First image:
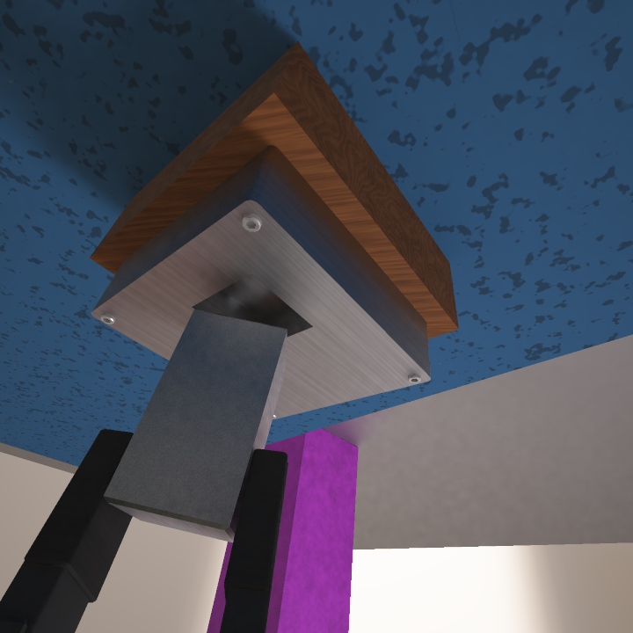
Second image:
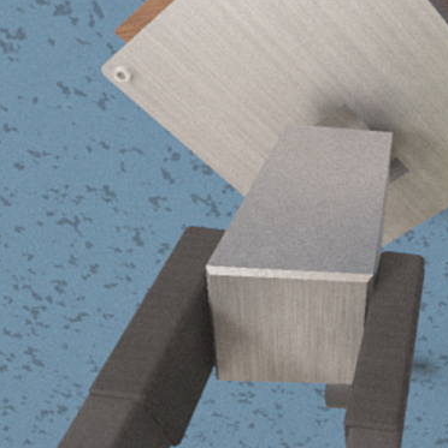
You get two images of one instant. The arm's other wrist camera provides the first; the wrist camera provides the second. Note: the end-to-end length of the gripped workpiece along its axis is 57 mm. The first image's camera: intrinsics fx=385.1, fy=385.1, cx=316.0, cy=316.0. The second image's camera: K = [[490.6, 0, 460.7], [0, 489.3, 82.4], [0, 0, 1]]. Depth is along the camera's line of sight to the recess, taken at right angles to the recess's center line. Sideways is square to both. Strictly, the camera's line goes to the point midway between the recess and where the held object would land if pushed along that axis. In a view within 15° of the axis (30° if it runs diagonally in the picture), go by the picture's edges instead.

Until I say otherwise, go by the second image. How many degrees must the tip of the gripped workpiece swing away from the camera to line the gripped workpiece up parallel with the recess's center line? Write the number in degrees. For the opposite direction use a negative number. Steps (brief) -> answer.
Tip at (339, 170)
50 mm back along its center line: (299, 302)
If it were straight, that would be at (282, 309)
The difference has a component of 11.0 px towards the camera
At about 3.3 px/mm, that's 11.0 / 3.3 = 3.3 mm
Its back end leans asin(3.3 / 50) = 4° that way, so its tip points away from the camera
Answer: -4
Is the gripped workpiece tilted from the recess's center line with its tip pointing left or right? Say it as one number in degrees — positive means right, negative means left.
-3
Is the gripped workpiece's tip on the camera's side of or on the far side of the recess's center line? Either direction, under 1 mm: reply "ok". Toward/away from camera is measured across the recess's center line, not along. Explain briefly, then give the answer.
The second image: tip at (339, 170), recess at (342, 162)
The first image: tip at (244, 342), recess at (252, 316)
Let g be the gap along the axis, d the offset away from the second image's camera, and s the offset to the right in the second image
s ≈ 0.0 mm
In the second image it looks 2.5 mm out along the axis: 0.6 g + 0.8 d = 2.5
In the first image it looks 9.3 mm out along the axis: 0.8 g - 0.6 d - 0.05 s = 9.3
Solving: g = 8.9 mm, d = -3.6 mm
Answer: Camera's side
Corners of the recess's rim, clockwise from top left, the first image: (191, 306), (251, 273), (313, 326), (253, 350)
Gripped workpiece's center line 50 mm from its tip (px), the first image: (188, 494)
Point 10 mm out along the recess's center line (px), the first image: (245, 339)
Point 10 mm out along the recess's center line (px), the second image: (334, 181)
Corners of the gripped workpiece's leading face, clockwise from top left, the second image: (290, 125), (389, 133), (382, 211), (291, 205)
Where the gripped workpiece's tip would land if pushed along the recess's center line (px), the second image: (345, 154)
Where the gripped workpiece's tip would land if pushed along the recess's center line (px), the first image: (250, 322)
